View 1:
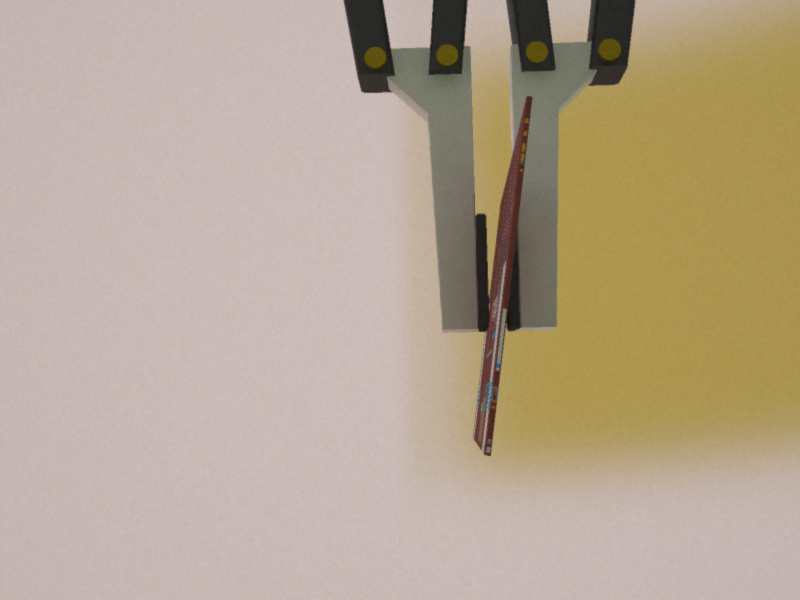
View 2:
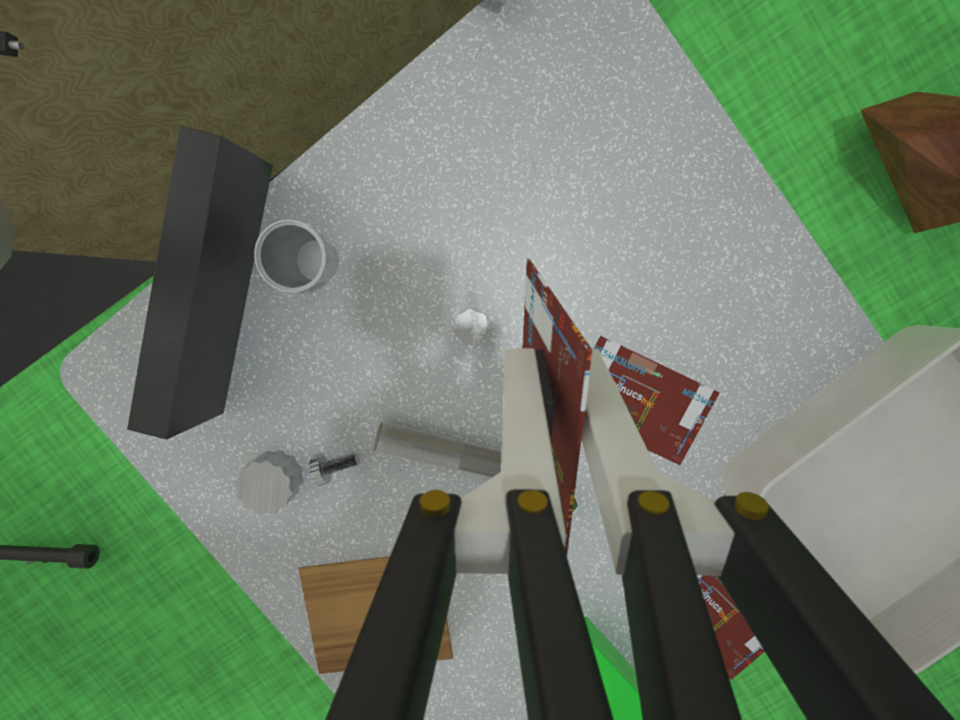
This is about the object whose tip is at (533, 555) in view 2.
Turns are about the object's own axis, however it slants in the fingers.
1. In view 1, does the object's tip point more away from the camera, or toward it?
toward
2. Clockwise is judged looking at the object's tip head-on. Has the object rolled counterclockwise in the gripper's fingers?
no
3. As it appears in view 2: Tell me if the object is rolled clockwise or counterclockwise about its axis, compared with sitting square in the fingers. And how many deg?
counterclockwise, 8°
